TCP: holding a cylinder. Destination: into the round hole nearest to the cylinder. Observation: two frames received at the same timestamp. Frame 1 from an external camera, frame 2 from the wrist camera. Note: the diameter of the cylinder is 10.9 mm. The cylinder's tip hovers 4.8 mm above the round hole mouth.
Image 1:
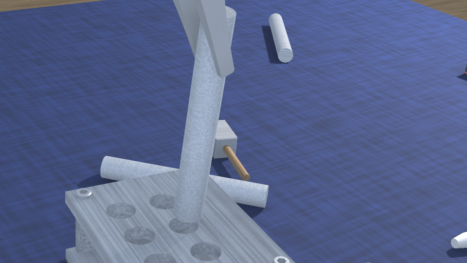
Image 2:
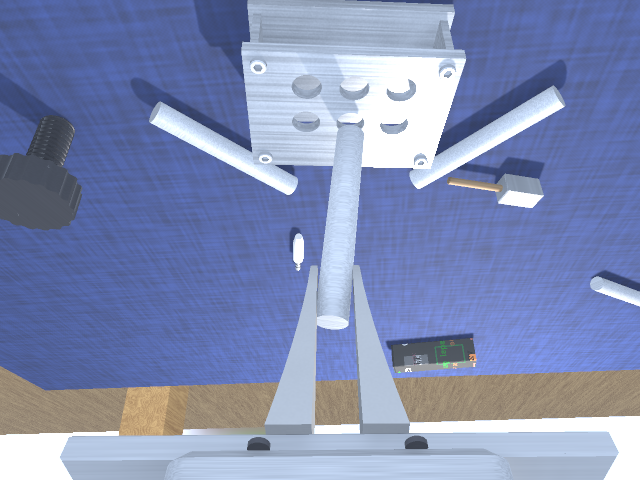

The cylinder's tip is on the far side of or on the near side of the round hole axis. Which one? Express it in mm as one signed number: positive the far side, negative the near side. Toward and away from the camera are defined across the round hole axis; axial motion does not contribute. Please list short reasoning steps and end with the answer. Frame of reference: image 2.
Image 2: tip at (350, 134), round hole at (350, 123)
Image 1: tip at (187, 213), round hole at (183, 225)
Let g be the gap along the axis, d the offset away from image 2's camera, and s the offset to the right in image 2
s ≈ -0.1 mm
In image 2 it looks 4.4 mm out along the axis: 0.7 g + 0.71 d = 4.4
In image 1 it looks 1.2 mm across the axis (right is positive): 0.81 d - 0.58 s = 1.2
Solving: g = 4.9 mm, d = 1.4 mm
Answer: 1.4
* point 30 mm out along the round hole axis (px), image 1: (188, 154)
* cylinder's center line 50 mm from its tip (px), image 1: (206, 96)
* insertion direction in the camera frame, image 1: [-0.10, 0.89, 0.45]
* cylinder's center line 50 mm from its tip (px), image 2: (339, 239)
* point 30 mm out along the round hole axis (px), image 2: (353, 181)
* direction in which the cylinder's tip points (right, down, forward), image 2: [0.10, -0.84, 0.54]
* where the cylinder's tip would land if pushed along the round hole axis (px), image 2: (350, 125)
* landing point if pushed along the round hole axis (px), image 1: (186, 224)
